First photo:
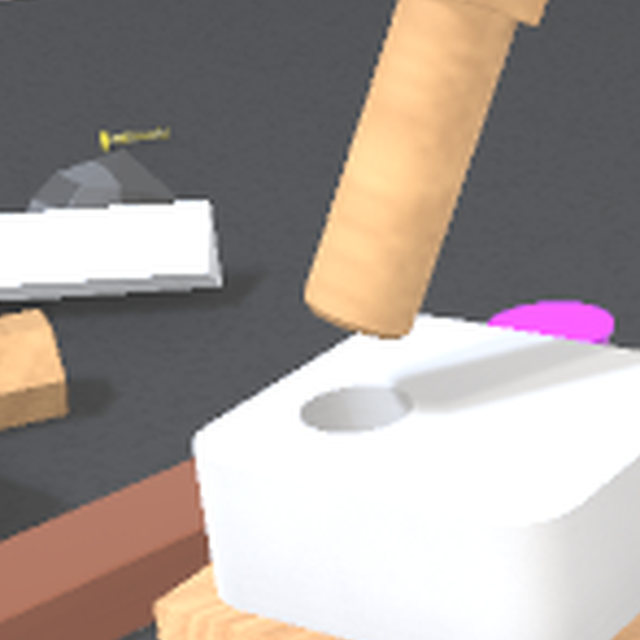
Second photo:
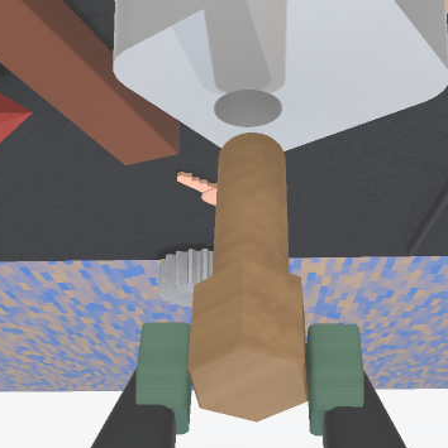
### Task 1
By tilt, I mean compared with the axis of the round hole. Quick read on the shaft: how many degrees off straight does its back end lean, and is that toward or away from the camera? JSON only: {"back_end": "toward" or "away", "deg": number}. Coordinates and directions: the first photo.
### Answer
{"back_end": "away", "deg": 8}

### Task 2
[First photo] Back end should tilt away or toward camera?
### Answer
toward

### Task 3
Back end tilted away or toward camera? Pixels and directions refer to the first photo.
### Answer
away

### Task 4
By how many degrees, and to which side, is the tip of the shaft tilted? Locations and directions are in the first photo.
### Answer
25° to the left

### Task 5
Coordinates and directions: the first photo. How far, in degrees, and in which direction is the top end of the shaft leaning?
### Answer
25° to the right

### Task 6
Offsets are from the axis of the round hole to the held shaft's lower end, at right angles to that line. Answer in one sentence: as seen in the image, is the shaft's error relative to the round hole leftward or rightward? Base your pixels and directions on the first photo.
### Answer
Its error is rightward.

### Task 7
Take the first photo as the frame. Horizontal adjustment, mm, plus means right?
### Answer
-1 mm
